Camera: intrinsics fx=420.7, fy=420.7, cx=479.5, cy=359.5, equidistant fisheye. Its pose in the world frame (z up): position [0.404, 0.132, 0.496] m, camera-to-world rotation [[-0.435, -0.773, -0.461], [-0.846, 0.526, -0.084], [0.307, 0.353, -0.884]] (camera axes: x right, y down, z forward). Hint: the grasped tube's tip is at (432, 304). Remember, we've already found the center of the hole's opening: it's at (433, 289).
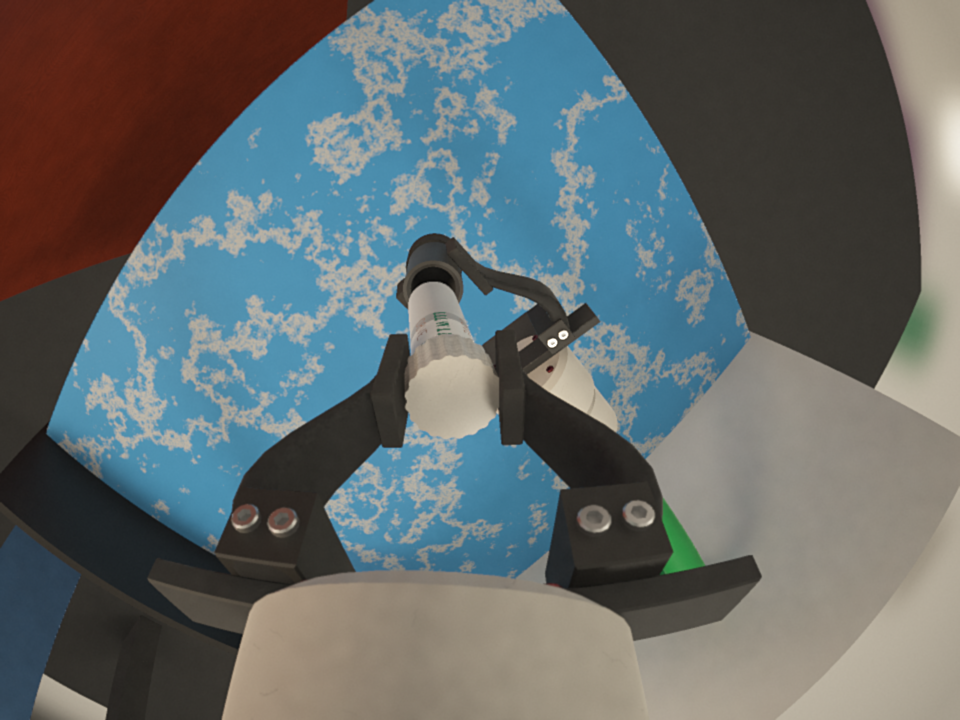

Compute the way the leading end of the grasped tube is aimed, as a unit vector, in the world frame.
[0.02, -0.16, -0.99]
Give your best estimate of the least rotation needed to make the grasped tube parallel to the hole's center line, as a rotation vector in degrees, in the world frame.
[-6, -1, 0]
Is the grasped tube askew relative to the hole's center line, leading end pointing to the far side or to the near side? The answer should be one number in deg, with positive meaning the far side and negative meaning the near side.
4
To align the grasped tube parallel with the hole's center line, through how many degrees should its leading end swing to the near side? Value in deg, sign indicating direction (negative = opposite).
4
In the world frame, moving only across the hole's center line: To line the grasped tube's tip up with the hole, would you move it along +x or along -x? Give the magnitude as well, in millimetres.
0.0 mm
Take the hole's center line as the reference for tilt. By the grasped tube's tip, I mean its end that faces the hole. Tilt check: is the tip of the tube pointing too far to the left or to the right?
left
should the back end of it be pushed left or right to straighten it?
left
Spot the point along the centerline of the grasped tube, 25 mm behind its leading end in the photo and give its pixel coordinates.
(437, 324)
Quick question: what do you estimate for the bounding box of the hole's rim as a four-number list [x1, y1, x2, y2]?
[410, 267, 456, 310]
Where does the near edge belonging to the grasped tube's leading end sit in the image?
(433, 283)
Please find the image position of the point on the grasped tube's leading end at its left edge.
(410, 304)
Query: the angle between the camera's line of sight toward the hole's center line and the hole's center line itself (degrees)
21
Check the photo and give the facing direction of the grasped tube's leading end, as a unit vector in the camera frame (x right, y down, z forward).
[-0.17, -0.44, 0.88]
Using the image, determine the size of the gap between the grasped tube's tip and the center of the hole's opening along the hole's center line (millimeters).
20.1
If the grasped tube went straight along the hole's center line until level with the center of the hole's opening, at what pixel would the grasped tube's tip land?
(433, 289)
